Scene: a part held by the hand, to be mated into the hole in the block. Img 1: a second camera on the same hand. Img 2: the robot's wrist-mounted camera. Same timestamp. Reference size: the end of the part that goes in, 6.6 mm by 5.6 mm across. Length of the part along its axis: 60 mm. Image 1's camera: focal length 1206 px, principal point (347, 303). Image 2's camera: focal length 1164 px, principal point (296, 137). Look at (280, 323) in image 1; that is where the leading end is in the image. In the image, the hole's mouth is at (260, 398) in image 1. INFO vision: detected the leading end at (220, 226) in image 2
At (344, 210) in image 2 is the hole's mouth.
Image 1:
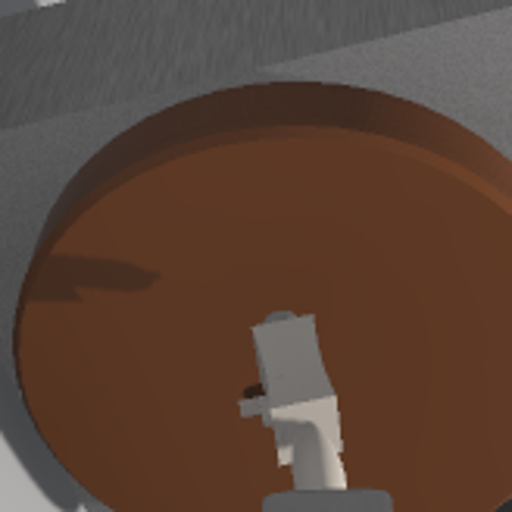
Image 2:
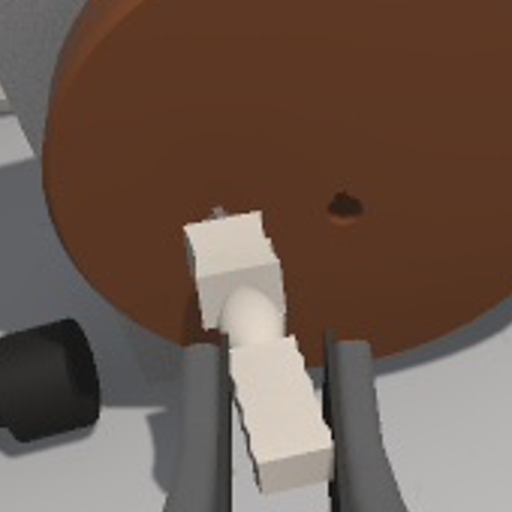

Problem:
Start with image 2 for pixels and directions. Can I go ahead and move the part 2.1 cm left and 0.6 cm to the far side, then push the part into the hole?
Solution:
No. That move goes the wrong way. Tilt the part's back end 8° left and 11° to the far side, pivoting on its leading end. Turn it 10° counterclockwise, as seen from its back end. Move the part 2.1 cm right and 0.6 cm to the far side. Then slide it straight in.
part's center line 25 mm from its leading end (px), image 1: (313, 453)
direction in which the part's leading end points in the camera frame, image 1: [-0.22, -0.69, 0.70]
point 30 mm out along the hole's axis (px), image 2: (370, 340)
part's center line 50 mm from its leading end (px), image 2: (281, 419)
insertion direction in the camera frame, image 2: [-0.09, -0.60, 0.80]
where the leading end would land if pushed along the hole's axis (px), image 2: (218, 198)
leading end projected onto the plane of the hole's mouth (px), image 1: (282, 294)
